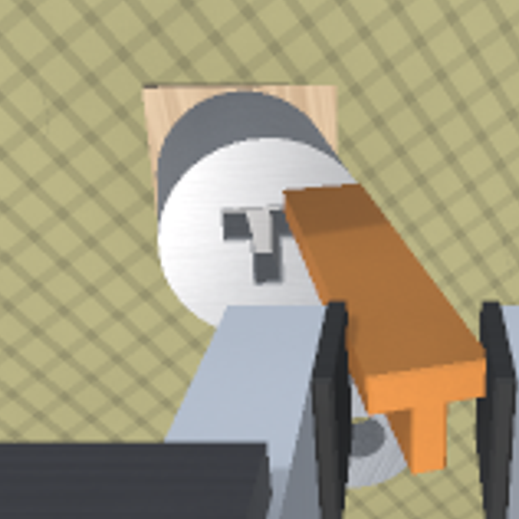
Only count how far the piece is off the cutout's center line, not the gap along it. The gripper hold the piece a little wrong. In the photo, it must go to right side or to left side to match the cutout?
Left side
